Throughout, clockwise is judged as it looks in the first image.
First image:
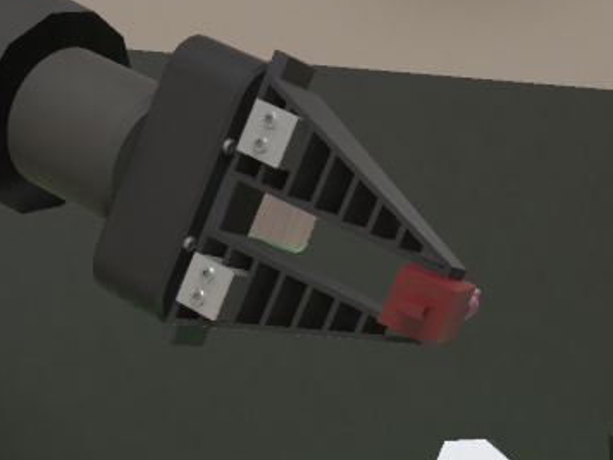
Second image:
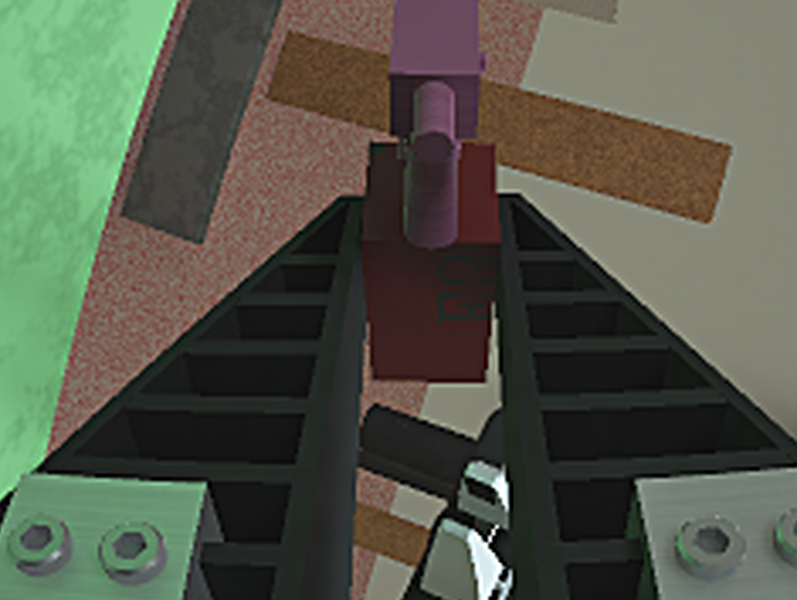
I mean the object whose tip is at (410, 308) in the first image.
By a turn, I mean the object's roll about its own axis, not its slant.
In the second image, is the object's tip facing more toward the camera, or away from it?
Away
